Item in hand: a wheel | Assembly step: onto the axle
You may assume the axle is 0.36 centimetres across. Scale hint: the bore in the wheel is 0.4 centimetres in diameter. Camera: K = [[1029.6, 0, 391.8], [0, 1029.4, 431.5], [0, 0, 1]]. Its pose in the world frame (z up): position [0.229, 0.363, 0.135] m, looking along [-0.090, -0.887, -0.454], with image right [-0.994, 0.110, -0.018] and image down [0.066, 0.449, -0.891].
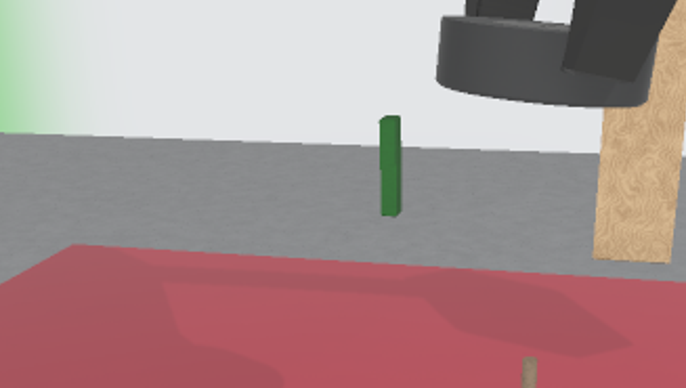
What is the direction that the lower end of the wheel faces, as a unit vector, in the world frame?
[0.10, 0.03, -0.99]
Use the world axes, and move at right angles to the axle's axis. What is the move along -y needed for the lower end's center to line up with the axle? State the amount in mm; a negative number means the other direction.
-1.5
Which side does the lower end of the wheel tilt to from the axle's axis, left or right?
Left
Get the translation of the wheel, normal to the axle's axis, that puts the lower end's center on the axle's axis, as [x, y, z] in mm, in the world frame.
[-0.1, 1.5, 0.0]
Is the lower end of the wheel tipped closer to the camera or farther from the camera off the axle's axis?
Closer
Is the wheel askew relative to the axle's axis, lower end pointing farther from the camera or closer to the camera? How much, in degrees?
Closer, 3 deg
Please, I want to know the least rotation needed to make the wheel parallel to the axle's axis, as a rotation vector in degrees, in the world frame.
[-2, 6, 0]
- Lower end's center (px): [540, 92]
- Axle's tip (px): [530, 359]
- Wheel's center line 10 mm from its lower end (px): [546, 43]
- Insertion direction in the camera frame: [0.02, 0.89, 0.45]
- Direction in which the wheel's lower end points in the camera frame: [-0.08, 0.91, 0.41]
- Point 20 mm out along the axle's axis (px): [533, 279]
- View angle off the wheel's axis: 84 deg
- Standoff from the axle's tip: 61.5 mm
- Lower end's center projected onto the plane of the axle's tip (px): [528, 357]
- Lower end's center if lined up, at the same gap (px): [542, 93]
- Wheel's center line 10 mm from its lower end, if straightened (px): [542, 43]
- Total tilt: 6 deg
